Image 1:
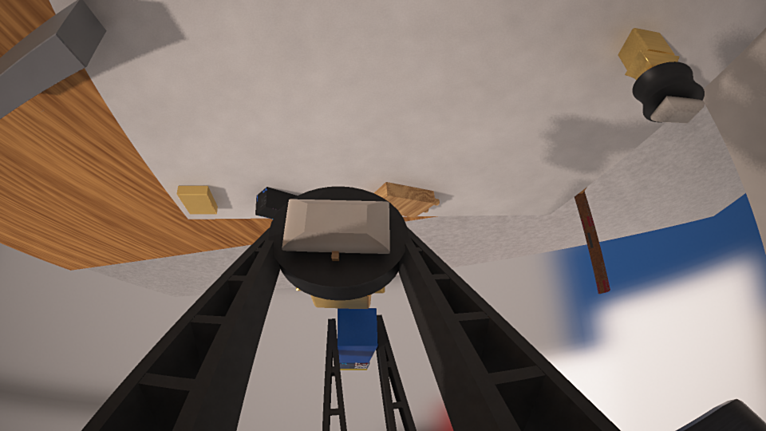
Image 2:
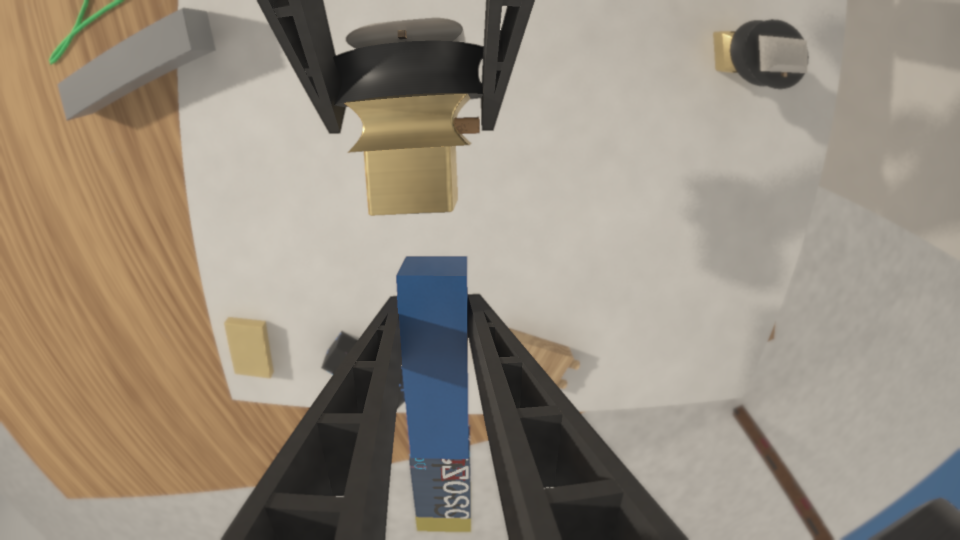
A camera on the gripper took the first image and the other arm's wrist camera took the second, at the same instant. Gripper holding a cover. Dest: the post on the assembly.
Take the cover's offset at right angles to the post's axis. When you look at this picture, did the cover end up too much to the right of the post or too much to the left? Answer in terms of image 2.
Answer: left
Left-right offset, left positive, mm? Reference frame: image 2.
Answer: 5 mm
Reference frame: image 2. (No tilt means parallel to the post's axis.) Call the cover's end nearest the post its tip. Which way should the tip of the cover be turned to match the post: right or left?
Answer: Left
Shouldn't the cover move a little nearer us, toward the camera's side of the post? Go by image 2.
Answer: Yes
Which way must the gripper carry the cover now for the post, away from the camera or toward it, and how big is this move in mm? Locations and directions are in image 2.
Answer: Toward the camera, 18 mm.
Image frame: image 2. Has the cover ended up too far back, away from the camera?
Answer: Yes
